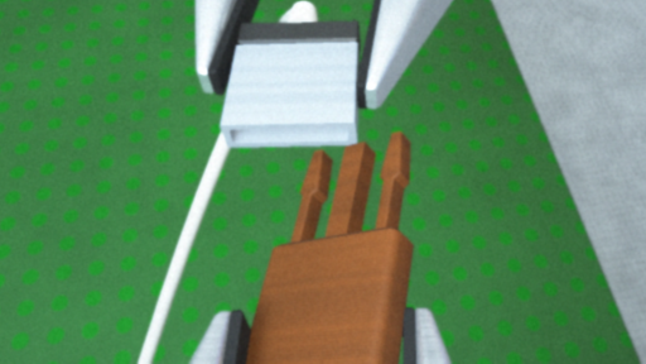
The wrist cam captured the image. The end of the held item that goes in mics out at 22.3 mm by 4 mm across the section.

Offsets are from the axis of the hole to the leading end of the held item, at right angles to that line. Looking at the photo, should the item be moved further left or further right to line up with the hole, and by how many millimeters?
Further left, 13.9 mm
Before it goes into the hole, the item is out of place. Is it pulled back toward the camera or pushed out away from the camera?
Pulled back
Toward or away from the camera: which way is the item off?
Toward the camera
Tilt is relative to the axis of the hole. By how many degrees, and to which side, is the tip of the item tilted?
8° to the right
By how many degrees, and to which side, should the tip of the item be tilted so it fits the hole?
8° to the left
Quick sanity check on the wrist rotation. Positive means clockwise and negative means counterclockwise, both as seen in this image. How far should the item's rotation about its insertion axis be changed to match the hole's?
29°
